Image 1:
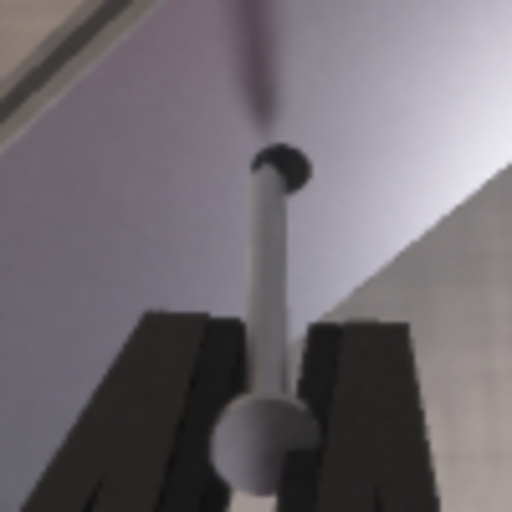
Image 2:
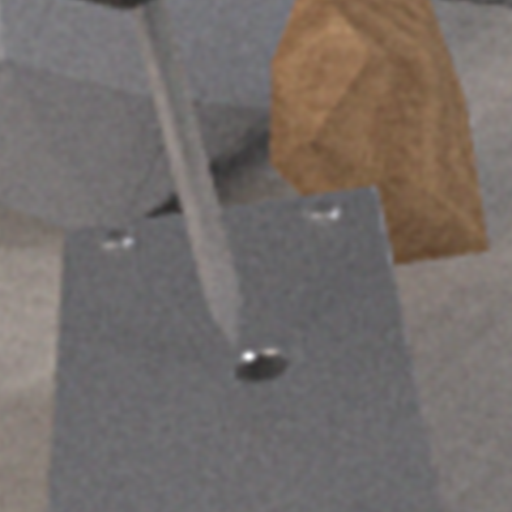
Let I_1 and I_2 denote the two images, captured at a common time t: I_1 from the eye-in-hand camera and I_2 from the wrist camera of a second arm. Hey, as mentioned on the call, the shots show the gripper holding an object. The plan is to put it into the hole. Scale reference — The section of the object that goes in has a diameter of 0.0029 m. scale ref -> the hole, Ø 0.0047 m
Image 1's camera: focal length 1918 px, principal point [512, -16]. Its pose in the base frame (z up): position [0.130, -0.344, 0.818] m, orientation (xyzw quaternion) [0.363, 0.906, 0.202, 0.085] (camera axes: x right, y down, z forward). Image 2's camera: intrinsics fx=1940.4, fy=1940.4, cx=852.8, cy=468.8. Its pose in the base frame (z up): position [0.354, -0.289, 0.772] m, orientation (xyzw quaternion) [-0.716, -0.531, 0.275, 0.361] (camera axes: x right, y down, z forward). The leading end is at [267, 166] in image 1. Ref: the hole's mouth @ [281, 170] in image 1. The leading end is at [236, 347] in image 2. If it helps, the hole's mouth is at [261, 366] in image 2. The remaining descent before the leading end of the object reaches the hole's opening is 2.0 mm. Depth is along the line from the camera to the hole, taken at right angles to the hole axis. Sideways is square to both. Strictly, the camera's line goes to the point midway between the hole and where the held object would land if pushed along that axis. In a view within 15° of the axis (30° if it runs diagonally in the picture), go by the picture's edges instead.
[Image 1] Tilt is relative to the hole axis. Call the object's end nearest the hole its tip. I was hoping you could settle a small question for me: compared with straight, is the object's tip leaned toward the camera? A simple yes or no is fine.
No

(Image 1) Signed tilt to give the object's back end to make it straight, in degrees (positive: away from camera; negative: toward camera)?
+12°

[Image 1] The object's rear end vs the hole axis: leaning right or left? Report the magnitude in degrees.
right, 5 degrees

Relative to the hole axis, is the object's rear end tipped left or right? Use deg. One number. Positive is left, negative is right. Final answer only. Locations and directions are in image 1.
-5

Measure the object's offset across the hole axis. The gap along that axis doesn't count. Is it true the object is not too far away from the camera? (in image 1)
Yes
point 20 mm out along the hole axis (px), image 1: [250, 309]
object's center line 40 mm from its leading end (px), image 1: [266, 390]
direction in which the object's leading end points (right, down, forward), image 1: [-0.12, -0.26, 0.96]
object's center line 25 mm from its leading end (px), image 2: [163, 64]
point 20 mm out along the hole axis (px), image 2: [215, 161]
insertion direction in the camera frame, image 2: [0.01, 0.81, 0.59]
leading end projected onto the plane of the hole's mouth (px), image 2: [240, 366]
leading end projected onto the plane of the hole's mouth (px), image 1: [269, 153]

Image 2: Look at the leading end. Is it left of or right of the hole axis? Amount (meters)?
left, 0.0017 m

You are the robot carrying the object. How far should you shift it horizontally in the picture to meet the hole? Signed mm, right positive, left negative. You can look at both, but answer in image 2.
+1.7 mm
